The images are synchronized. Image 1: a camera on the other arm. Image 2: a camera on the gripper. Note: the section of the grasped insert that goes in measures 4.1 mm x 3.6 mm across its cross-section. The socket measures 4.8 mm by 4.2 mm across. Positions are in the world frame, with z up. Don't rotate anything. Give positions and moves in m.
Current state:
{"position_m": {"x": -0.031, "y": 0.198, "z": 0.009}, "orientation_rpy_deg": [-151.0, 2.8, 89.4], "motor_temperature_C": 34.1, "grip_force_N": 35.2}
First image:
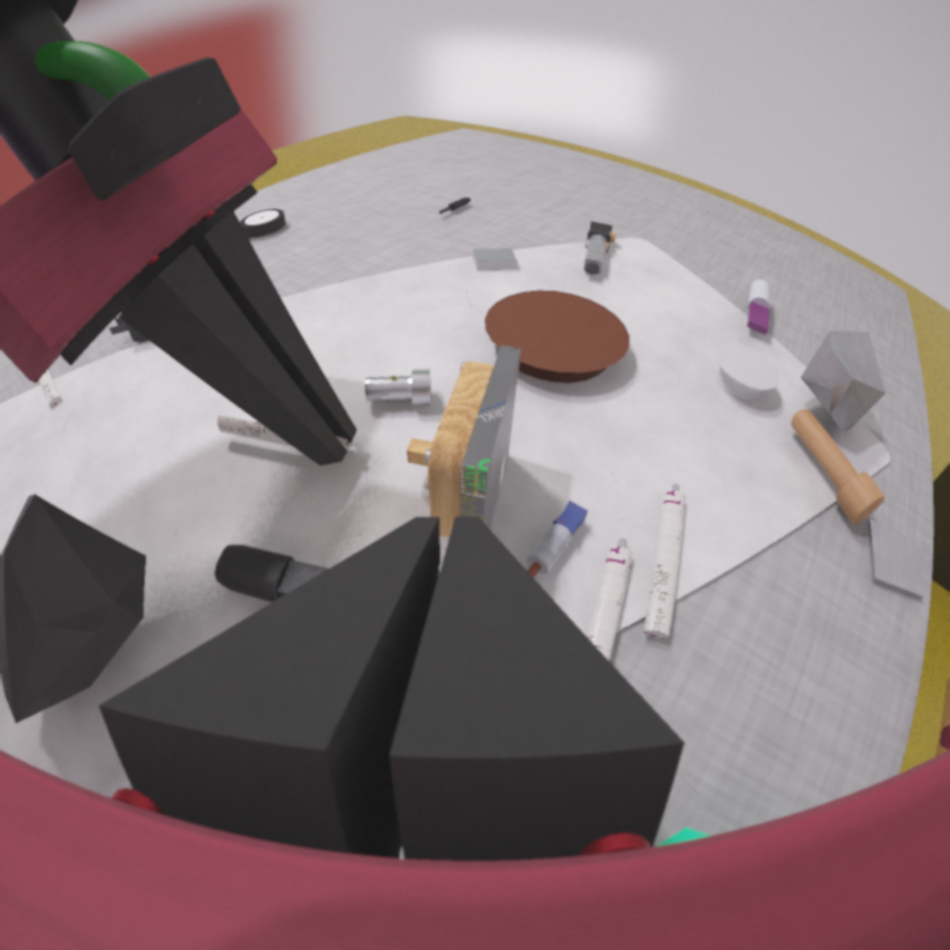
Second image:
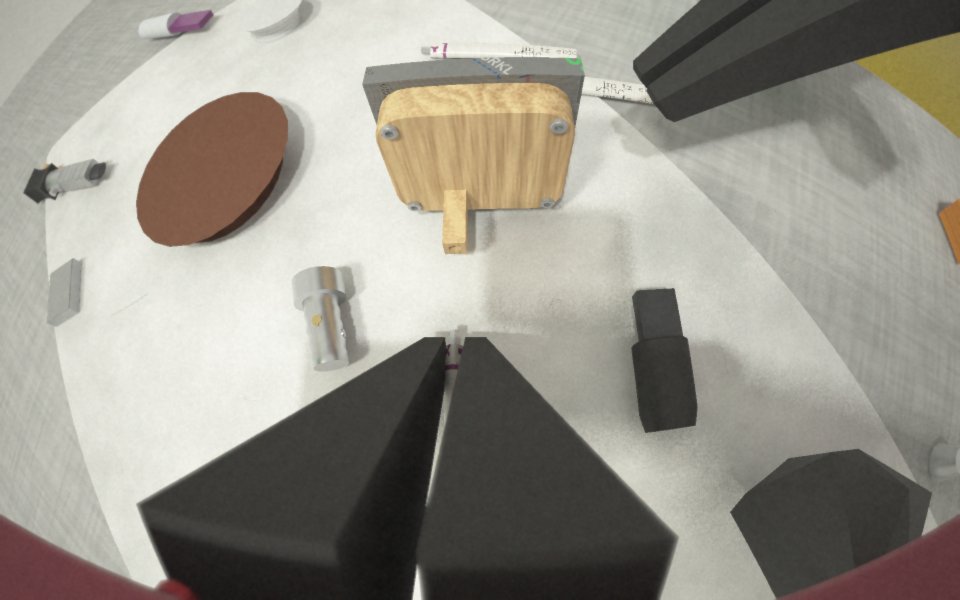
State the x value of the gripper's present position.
-0.031
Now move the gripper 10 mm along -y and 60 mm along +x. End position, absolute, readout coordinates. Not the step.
{"x": 0.029, "y": 0.188, "z": 0.009}
